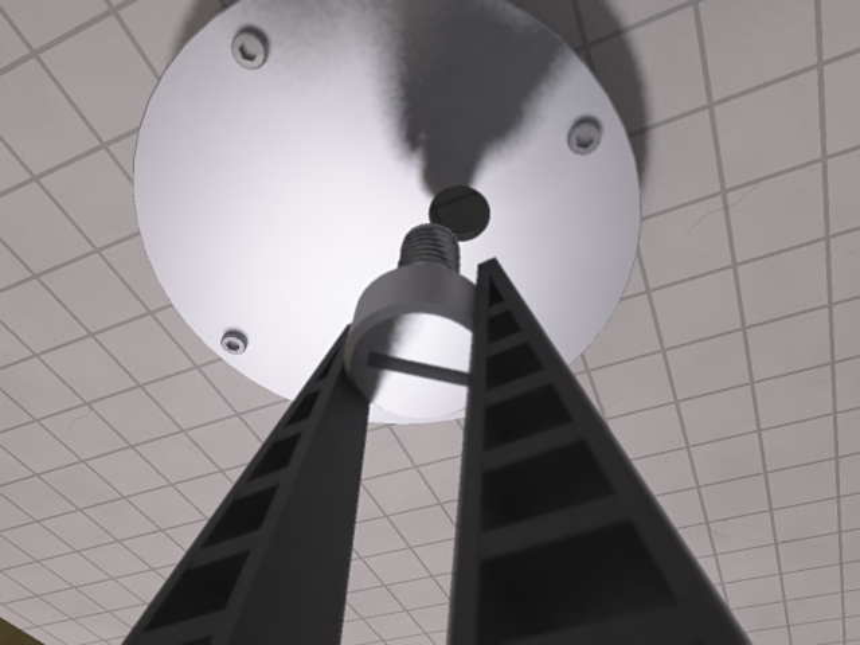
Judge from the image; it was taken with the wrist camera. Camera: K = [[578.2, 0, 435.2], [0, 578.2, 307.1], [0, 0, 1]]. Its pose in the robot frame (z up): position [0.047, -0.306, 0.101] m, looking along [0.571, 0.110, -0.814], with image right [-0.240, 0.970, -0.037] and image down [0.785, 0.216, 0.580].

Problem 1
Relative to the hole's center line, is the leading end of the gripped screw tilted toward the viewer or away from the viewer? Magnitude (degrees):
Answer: 0 degrees
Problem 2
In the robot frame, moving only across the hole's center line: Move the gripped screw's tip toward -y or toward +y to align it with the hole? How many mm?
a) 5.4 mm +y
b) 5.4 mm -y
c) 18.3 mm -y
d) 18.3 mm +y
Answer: a
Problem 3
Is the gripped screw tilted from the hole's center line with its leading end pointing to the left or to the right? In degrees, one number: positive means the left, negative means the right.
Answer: 0
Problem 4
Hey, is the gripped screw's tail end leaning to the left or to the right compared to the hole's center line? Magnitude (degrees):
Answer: 0 degrees
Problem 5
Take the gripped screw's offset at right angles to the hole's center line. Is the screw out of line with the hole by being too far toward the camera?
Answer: No
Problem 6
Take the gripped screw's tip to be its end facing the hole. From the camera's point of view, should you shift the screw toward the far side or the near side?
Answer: The near side
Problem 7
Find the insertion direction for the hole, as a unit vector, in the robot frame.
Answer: [0.00, 0.00, -1.00]
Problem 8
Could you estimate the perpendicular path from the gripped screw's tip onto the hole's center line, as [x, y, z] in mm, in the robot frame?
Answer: [-1.9, 5.4, 0.0]
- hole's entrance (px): (459, 214)
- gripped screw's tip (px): (430, 248)
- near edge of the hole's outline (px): (461, 185)
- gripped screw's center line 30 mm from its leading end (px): (422, 344)
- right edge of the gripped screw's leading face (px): (459, 249)
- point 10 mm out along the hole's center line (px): (459, 236)
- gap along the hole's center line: 14.0 mm
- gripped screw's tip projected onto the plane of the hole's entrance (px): (433, 216)
